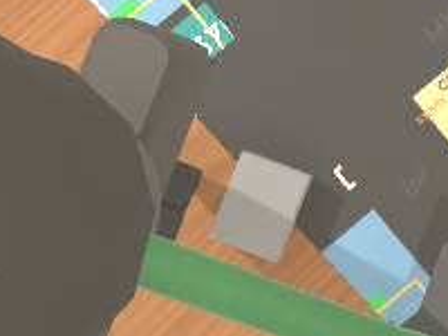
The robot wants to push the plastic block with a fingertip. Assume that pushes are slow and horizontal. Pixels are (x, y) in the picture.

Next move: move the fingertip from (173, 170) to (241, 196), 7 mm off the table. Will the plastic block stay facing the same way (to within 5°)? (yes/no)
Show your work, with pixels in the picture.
In the picture, it goes mostly right.
The center of mass is at (261, 205).
The push's line passes through the center of mass.
Pushing right, through the center of mass, slides it with almost no turn.
Answer: yes
